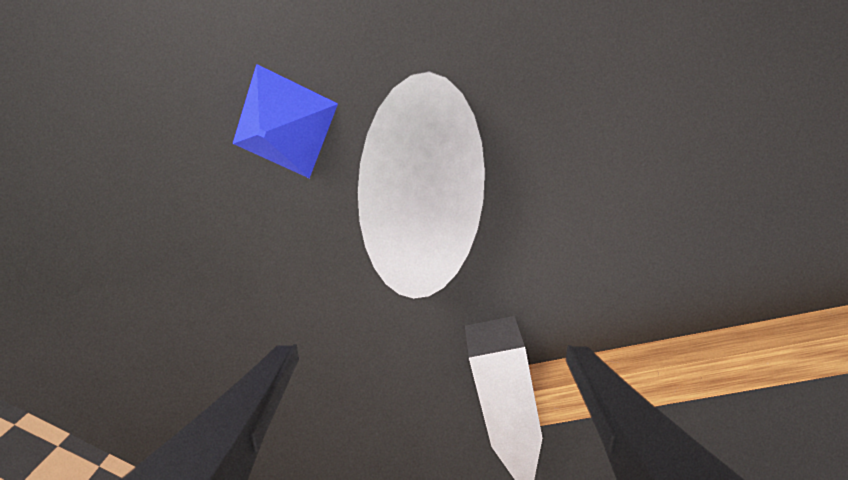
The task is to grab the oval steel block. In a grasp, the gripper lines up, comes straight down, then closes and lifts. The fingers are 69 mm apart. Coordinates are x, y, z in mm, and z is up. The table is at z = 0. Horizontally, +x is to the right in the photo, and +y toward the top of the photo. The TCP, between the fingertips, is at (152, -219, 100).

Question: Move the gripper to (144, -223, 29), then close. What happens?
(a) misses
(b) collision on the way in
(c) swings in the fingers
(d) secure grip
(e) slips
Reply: a

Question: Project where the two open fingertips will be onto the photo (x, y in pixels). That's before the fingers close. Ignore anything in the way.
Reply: (331, 254) and (496, 254)

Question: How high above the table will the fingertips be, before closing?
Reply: 29 mm

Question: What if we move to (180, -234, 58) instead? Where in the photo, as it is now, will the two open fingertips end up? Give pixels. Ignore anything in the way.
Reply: (414, 316) and (606, 316)

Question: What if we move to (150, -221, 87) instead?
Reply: (303, 330) and (544, 331)

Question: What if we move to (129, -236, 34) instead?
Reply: (294, 285) and (459, 285)

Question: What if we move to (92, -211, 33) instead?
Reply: (195, 230) and (367, 230)

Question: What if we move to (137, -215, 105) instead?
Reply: (229, 350) and (512, 351)

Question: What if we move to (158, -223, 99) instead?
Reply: (325, 363) and (587, 364)
